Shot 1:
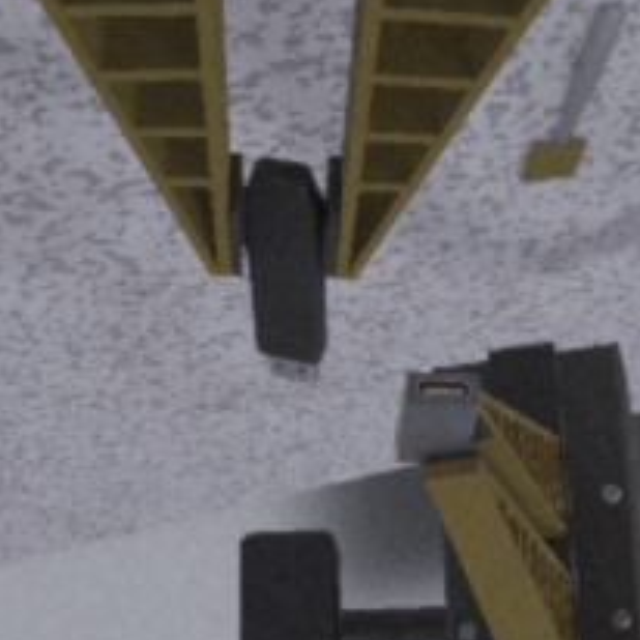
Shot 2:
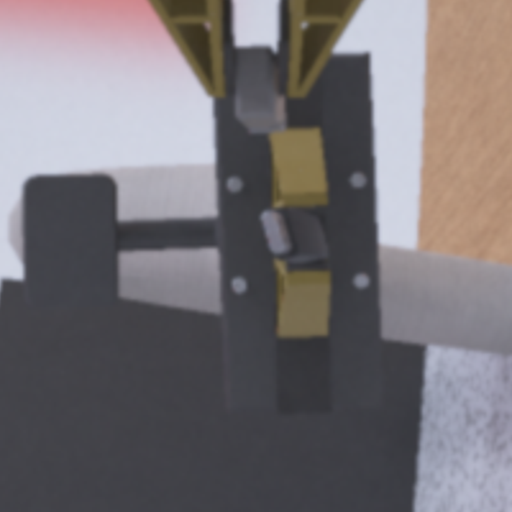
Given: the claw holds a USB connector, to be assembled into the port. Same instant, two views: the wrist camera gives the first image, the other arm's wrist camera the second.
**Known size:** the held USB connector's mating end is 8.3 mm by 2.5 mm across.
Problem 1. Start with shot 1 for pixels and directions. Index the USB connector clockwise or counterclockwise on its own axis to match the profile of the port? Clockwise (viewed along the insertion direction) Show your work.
Across its tip, its midline runs from (269, 370) to (317, 379)
Matched to the port, that would run from (268, 375) to (318, 374)
So it's rolled about 15° clockwise
=> counterclockwise

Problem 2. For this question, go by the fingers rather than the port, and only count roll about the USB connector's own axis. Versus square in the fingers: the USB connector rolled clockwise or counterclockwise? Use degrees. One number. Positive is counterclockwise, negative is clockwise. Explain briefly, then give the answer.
Across its tip, its midline runs from (269, 370) to (317, 379)
Square in the fingers, that would run from (268, 375) to (318, 374)
So it's rolled about 15° clockwise
=> -15

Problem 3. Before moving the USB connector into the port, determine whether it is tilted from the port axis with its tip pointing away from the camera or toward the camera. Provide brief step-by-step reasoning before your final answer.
If it were straight, the USB connector would be seen about 29° from end-on
It's seen about 38° from end-on
Its tail end leans 38 - 29 = 9° away from the camera, so its tip points toward the camera
=> toward

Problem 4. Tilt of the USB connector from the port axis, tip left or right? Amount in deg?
right, 3°
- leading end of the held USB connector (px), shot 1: (293, 374)
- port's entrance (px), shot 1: (443, 388)
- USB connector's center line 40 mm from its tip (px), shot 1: (282, 196)
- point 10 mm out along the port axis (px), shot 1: (450, 359)
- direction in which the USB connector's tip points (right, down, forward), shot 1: [0.07, 0.46, 0.89]
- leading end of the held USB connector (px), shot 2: (272, 231)
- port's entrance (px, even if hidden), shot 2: (267, 100)
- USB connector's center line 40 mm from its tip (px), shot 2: (313, 239)
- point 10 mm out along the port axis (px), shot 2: (271, 108)
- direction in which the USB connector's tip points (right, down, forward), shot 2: [-0.28, 0.06, -0.96]
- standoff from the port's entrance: 3.9 mm
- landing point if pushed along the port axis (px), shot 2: (270, 231)
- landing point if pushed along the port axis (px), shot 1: (293, 386)

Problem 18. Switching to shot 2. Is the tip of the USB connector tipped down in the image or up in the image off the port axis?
up

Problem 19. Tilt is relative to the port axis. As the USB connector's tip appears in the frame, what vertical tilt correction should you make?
Tip tilted down

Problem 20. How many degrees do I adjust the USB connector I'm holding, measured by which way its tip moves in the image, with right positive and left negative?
9°

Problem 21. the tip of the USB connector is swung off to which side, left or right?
left
